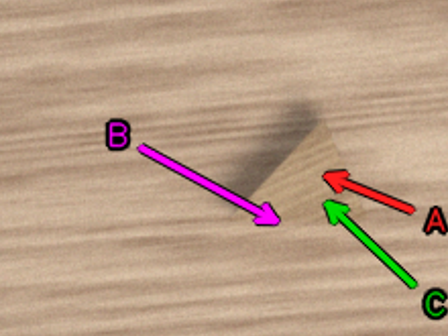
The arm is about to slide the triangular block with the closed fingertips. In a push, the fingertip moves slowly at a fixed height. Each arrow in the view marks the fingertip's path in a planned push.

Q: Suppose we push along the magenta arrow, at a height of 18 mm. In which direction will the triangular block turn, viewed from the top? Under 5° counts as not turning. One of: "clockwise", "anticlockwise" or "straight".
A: anticlockwise
